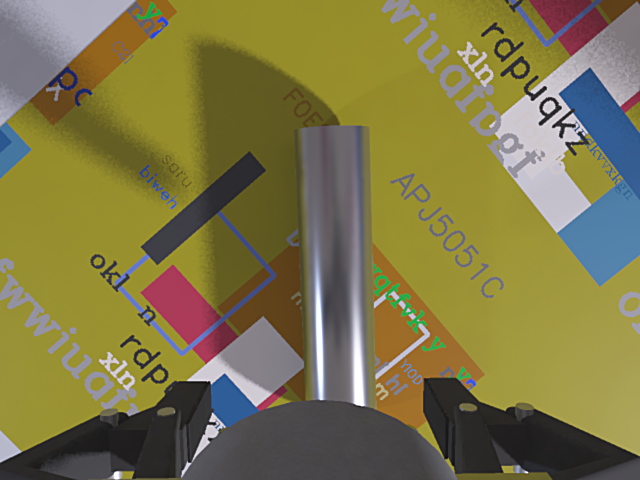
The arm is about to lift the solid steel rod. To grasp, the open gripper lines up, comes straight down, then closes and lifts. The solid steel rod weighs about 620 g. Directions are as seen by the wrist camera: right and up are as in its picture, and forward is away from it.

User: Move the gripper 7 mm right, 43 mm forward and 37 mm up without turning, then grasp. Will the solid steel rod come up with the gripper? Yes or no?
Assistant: Yes
